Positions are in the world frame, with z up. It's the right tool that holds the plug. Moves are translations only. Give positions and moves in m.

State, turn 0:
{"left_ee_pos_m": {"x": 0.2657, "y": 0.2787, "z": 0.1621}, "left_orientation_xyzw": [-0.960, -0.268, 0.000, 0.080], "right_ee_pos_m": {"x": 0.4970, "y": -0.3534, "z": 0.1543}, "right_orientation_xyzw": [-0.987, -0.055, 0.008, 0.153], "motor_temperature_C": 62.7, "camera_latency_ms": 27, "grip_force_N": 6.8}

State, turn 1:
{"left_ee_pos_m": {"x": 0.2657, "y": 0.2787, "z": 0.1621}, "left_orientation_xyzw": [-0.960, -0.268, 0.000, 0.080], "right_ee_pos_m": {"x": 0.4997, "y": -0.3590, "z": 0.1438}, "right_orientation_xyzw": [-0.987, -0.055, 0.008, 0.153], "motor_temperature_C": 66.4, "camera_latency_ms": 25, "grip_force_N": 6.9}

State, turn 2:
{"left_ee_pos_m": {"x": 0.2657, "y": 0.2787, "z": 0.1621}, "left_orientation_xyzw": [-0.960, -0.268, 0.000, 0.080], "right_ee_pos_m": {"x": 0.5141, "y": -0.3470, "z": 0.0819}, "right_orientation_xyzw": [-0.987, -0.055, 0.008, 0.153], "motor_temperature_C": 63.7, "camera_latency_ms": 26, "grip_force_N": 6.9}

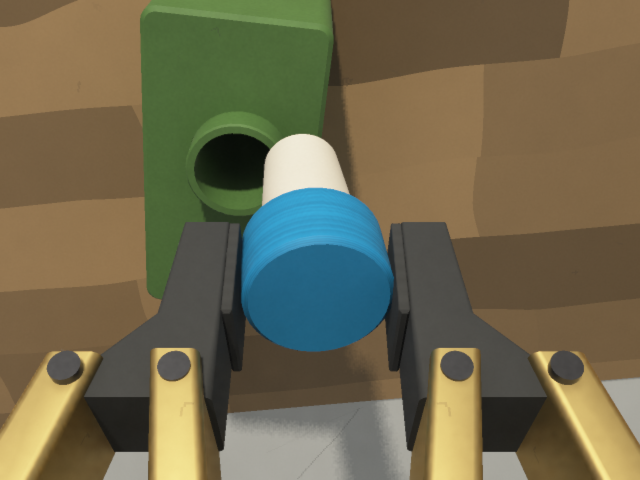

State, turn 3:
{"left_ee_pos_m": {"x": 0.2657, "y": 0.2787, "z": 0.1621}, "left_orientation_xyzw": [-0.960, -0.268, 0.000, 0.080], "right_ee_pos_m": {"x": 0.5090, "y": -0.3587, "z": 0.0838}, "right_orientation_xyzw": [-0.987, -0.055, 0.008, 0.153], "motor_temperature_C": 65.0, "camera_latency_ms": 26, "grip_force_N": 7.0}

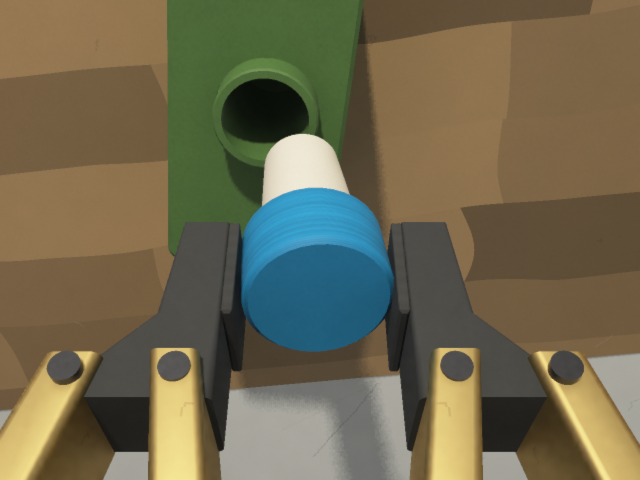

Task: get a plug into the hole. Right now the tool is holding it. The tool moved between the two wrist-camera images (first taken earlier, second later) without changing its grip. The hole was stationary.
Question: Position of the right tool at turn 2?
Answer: {"x": 0.5141, "y": -0.3470, "z": 0.0819}
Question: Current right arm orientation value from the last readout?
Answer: [-0.987, -0.055, 0.008, 0.153]
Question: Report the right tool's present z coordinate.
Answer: 0.0838 m
